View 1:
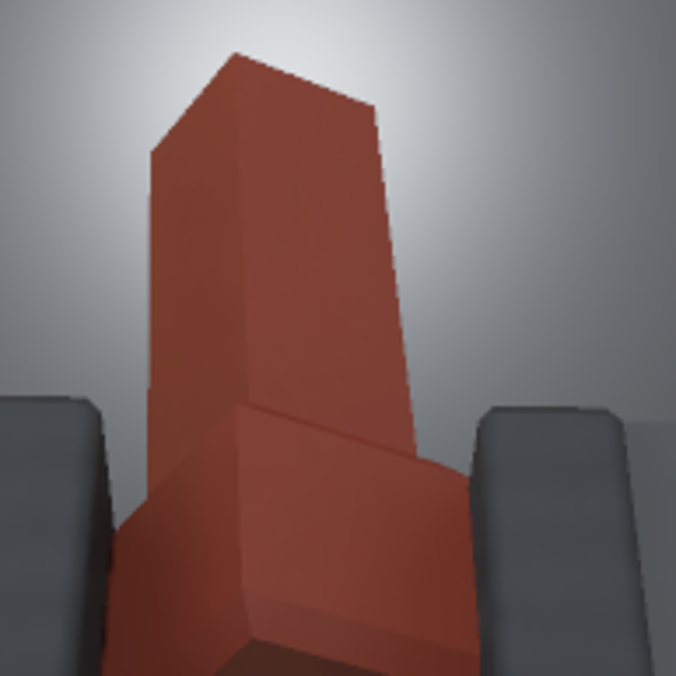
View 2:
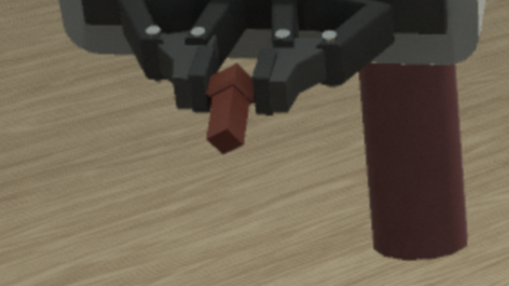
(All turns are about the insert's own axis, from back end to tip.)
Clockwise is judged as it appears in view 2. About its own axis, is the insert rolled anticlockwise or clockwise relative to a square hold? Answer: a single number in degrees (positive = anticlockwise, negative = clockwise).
31.3
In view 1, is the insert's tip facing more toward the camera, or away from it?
away
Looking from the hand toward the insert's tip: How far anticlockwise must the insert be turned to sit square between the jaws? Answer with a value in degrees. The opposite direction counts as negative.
31.3
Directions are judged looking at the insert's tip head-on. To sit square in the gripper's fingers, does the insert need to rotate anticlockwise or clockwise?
clockwise
